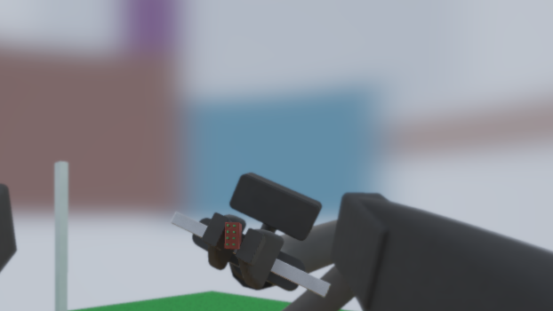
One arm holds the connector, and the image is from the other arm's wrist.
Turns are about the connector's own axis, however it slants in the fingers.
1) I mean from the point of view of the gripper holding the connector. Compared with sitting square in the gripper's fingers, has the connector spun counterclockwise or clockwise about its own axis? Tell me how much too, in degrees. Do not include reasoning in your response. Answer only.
23° clockwise
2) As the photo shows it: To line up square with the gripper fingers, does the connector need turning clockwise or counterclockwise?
Clockwise
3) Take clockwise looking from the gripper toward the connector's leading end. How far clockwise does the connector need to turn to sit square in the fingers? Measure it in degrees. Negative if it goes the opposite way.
-23
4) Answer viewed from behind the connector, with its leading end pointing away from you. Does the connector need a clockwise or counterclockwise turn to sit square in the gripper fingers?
Counterclockwise
